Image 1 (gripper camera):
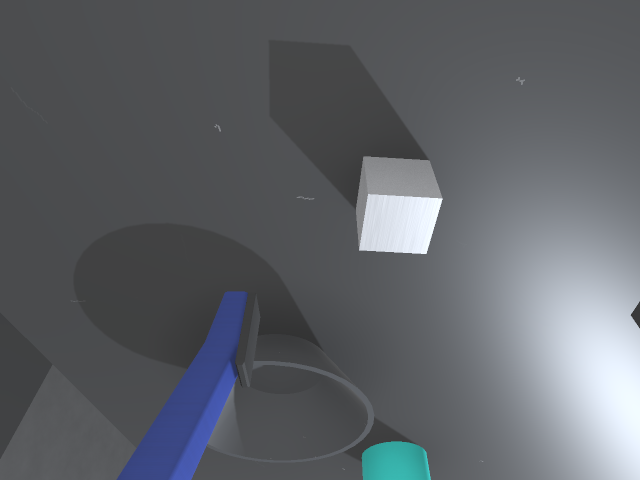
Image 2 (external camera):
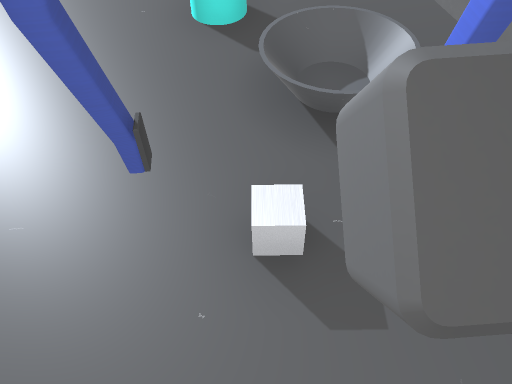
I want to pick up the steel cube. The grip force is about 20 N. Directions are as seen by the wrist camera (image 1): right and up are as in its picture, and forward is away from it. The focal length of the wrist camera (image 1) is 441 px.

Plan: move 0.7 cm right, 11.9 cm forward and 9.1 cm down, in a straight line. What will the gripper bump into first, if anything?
Nothing
